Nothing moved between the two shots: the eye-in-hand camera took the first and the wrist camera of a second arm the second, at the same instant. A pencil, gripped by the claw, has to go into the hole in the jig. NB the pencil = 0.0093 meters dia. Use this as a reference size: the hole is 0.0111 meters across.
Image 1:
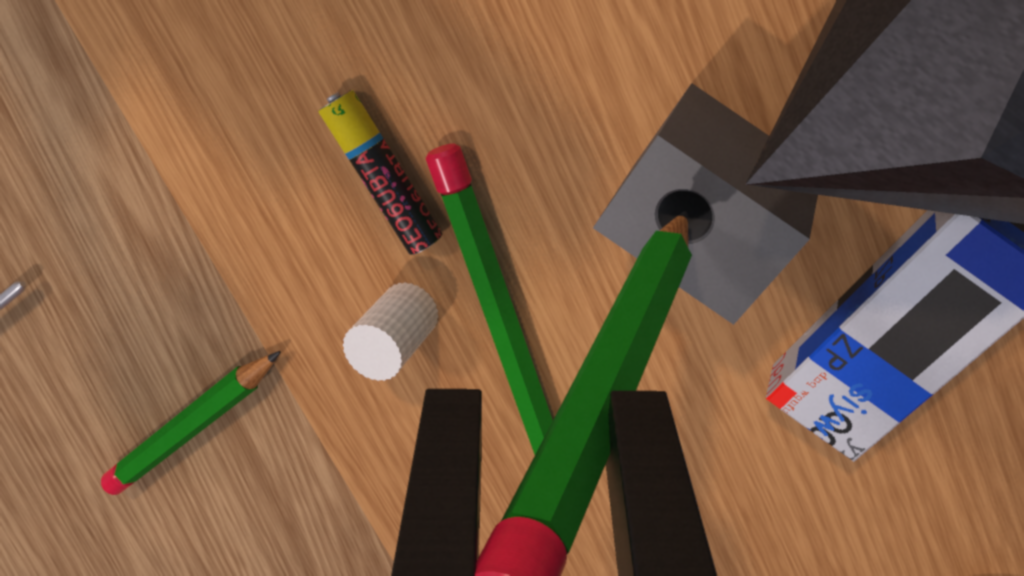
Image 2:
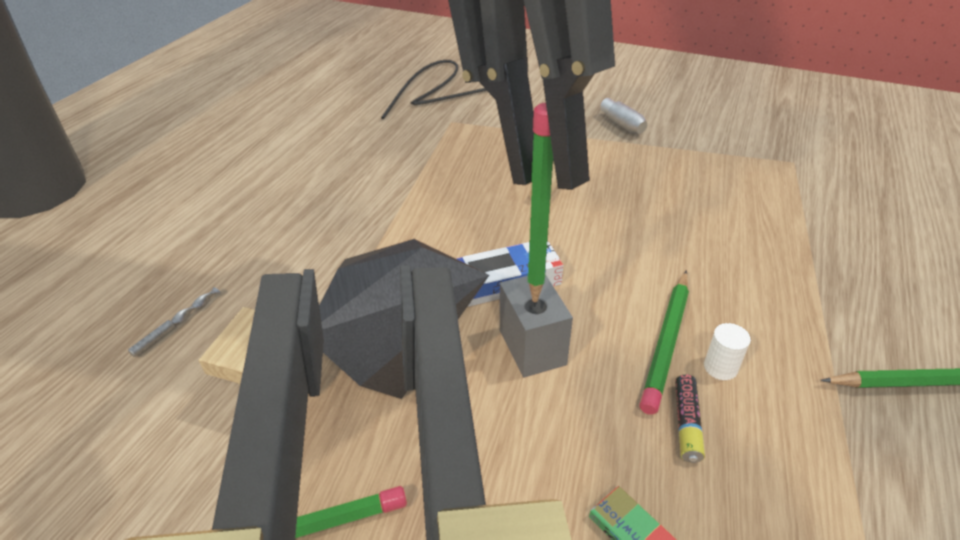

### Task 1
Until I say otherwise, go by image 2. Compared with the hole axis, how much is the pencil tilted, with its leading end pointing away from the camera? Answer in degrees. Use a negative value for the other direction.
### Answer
0
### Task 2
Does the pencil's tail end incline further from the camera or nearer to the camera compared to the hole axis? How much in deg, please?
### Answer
0°
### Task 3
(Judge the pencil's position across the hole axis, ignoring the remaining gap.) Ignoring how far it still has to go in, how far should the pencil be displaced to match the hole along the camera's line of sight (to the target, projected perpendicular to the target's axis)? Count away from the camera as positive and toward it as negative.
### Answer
+0.6 mm
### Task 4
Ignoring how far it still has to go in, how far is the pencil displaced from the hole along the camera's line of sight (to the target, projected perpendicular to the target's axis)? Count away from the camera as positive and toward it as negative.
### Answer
-0.6 mm
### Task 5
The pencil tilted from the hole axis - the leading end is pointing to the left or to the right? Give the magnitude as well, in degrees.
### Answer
0°
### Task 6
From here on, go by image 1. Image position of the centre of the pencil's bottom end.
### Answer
x=684, y=213
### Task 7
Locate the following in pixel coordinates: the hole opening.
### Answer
x=684, y=216
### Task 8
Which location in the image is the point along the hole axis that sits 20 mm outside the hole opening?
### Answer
x=664, y=260
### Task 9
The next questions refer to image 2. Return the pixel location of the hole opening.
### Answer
x=535, y=305
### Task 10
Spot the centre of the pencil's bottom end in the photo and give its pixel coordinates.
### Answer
x=534, y=306
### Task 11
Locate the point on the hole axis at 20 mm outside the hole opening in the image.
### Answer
x=537, y=276
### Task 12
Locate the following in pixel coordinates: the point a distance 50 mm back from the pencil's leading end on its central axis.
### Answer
x=539, y=227
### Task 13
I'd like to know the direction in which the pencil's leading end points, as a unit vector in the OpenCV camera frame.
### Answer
[0.02, 0.74, 0.67]
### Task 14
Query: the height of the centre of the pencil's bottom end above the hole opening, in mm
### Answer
0.2 mm
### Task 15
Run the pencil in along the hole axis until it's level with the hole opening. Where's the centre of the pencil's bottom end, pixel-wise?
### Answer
x=534, y=306
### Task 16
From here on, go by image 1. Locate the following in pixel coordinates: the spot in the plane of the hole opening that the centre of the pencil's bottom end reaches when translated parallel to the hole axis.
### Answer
x=685, y=213
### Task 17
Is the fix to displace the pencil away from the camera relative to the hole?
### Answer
Yes
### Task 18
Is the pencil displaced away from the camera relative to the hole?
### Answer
No
